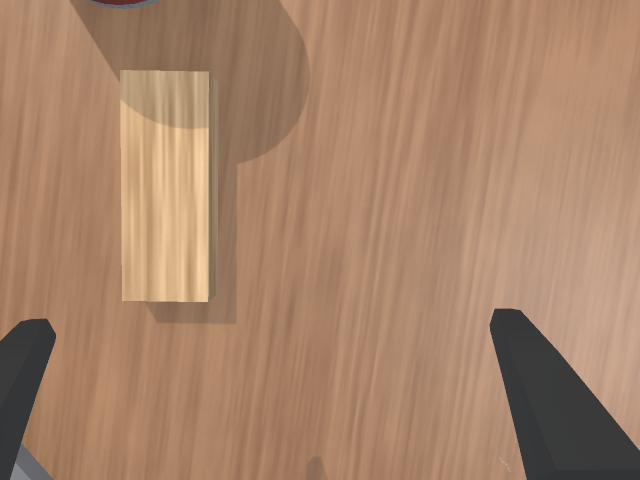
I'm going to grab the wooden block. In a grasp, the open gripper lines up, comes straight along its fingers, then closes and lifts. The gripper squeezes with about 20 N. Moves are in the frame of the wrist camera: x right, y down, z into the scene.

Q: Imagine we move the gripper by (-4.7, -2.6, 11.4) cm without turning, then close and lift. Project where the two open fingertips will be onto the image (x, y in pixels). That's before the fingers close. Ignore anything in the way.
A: (72, 220) and (290, 215)

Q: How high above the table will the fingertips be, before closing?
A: 2.0 cm

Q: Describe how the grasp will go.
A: It's held firmly, and lifts cleanly.

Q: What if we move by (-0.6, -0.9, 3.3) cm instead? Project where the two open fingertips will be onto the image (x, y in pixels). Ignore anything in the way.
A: (88, 274) and (429, 266)

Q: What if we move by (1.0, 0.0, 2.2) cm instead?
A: (138, 313) and (506, 305)

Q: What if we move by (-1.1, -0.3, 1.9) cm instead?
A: (44, 299) and (420, 291)

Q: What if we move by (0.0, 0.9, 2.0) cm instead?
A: (91, 351) and (466, 342)
